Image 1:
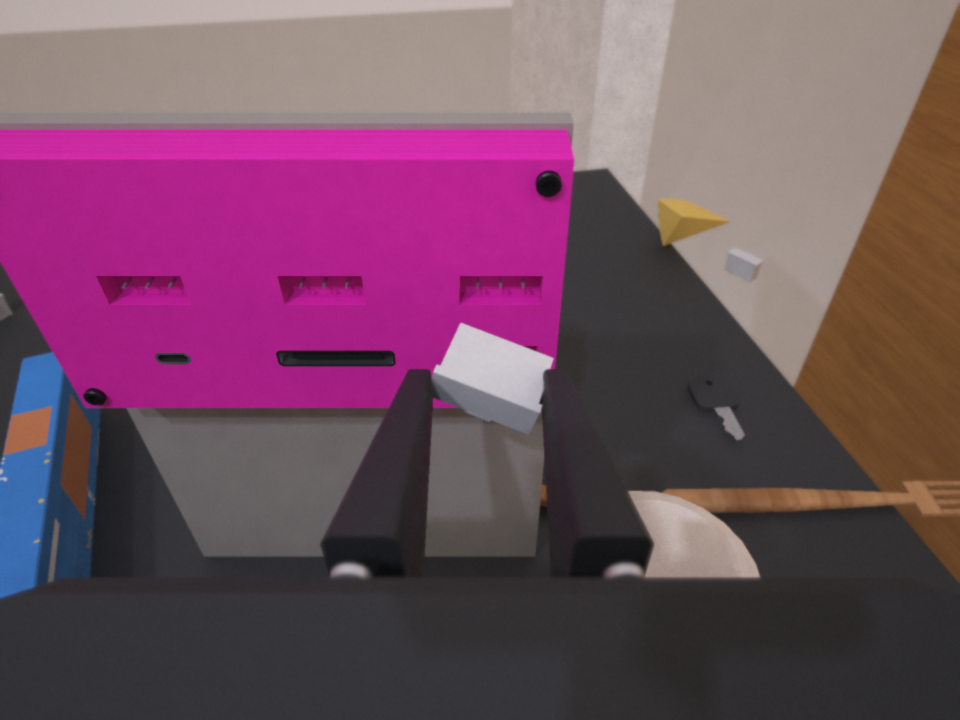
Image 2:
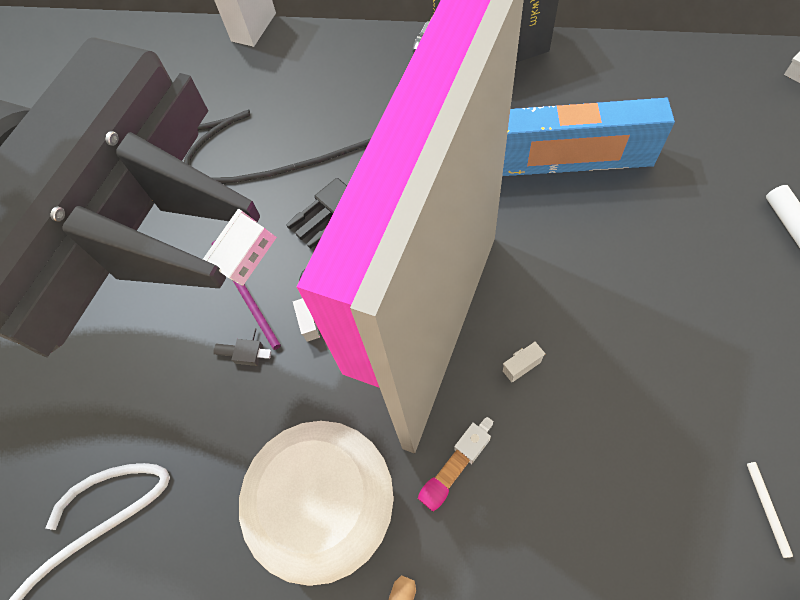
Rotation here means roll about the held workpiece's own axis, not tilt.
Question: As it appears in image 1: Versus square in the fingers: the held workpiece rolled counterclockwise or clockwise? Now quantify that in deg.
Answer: Clockwise, 12°

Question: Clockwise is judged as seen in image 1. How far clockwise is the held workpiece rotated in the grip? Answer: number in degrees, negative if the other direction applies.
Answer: 12

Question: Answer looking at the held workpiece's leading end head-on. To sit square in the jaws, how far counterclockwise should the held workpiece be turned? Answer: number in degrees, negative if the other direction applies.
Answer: -12
